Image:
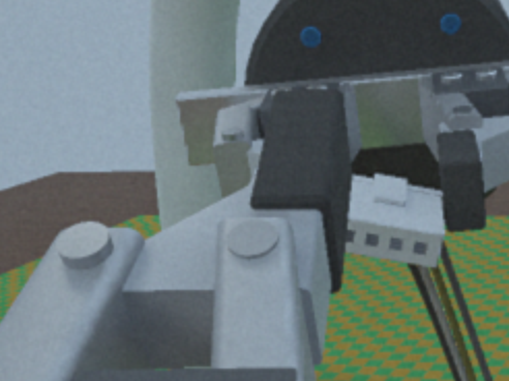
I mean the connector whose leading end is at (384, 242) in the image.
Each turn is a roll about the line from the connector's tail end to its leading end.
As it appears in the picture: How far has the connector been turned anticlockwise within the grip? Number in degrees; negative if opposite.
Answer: -17
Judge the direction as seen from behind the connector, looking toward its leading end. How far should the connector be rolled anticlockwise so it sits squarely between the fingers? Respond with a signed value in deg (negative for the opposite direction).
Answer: -17
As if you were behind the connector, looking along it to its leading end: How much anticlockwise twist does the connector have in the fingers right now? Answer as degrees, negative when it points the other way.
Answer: 17
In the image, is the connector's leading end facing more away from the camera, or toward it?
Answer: toward
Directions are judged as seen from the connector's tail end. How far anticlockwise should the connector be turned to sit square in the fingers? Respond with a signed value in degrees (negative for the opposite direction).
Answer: -17
